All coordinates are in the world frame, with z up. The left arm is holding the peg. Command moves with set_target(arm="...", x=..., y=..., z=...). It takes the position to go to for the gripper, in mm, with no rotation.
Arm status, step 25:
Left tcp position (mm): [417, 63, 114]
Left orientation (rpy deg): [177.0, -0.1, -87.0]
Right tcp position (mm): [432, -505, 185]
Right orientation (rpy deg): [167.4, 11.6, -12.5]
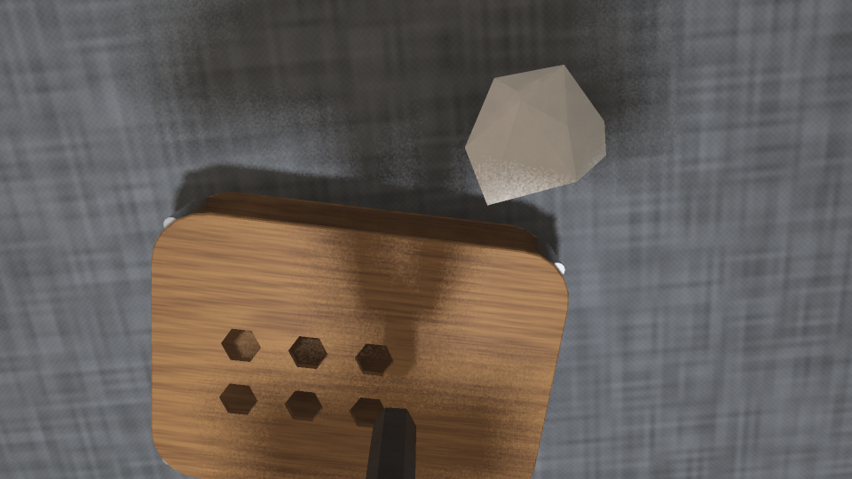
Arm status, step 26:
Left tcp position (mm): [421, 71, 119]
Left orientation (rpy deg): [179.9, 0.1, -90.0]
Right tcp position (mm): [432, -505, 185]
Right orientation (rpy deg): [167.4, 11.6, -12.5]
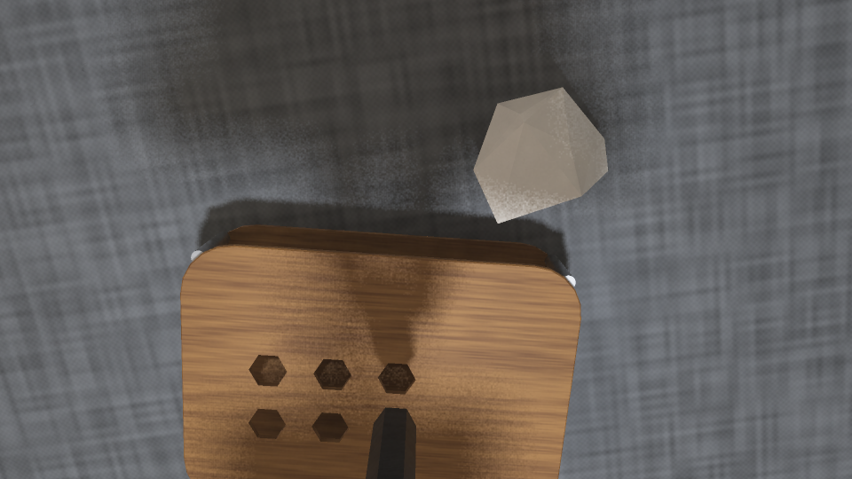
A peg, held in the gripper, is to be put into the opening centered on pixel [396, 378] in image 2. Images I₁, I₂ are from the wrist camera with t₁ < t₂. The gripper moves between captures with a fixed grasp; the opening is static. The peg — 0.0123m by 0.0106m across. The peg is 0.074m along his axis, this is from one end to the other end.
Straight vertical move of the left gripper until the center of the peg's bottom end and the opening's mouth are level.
set_target(arm="left", x=421, y=71, z=88)
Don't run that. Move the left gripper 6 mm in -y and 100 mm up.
set_target(arm="left", x=421, y=65, z=219)
